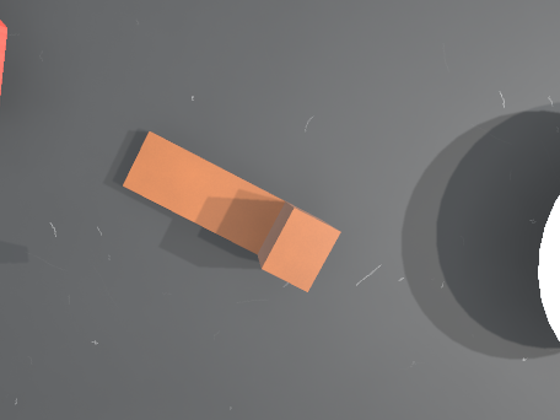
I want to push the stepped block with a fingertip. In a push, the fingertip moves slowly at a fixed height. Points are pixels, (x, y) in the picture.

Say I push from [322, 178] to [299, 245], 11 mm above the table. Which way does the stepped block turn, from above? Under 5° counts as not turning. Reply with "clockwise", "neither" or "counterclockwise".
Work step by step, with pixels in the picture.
In the picture, it goes mostly down.
The center of mass is at [253, 219].
The push's line passes right of the center of mass.
Pushing down, right of the center of mass, turns it clockwise.
Answer: clockwise
